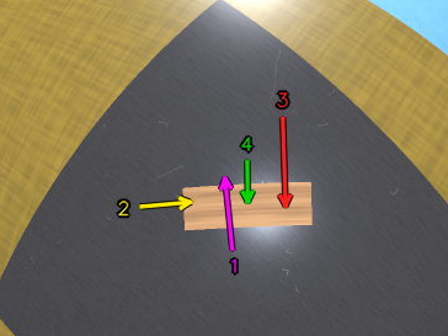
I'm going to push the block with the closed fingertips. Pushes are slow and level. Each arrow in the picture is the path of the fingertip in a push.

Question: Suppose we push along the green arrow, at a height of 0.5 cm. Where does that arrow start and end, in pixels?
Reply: From (247, 161) to (247, 201)

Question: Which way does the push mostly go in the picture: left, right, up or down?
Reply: down

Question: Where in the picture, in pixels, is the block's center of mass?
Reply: (247, 205)

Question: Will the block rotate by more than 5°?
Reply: No.
